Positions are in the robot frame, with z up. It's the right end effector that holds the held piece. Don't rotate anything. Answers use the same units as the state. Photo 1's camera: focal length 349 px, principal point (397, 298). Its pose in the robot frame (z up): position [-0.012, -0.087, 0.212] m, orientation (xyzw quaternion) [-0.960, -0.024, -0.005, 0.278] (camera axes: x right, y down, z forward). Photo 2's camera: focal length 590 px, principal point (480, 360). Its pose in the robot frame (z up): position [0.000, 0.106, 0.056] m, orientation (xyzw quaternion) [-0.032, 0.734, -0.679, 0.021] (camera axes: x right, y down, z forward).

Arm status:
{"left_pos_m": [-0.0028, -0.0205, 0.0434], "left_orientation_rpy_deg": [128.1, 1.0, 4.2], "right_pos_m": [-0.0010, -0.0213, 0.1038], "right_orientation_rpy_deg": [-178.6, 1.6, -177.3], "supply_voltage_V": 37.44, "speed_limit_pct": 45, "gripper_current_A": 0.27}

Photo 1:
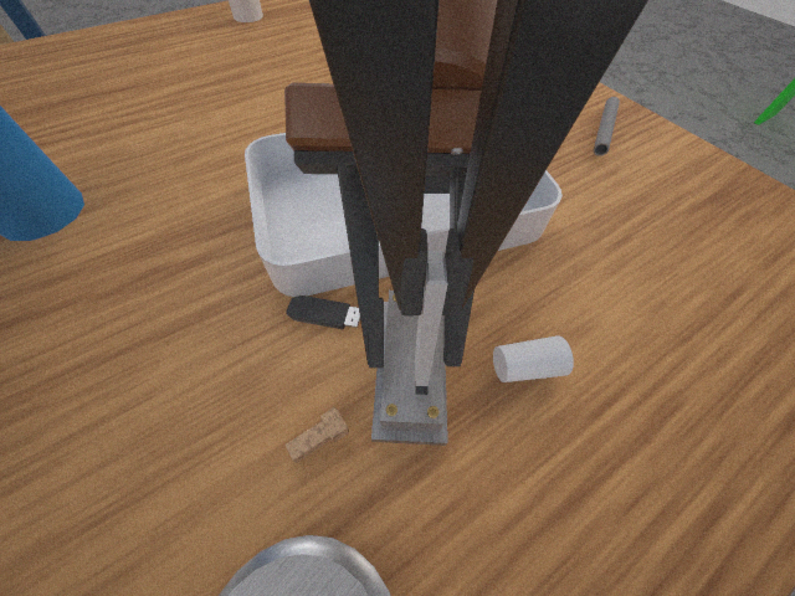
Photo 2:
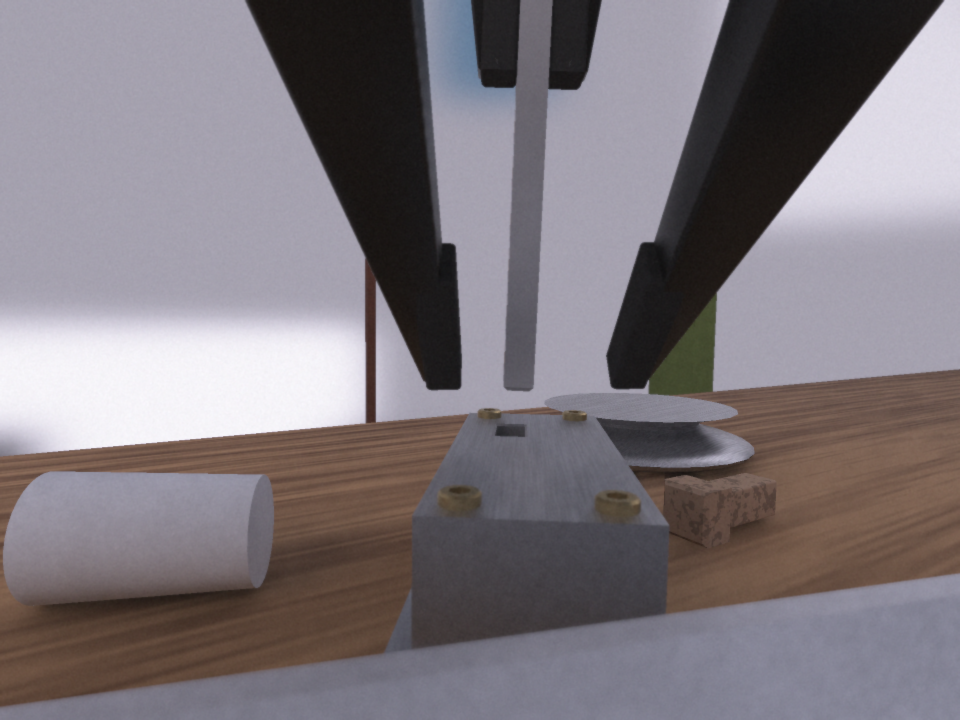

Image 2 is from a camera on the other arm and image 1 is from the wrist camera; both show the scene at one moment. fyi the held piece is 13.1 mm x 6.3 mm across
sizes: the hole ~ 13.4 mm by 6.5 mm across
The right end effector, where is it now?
[-0.0010, -0.0213, 0.1038]

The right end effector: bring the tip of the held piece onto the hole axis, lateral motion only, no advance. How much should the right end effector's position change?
[0.0014, -0.0006, 0.0000]
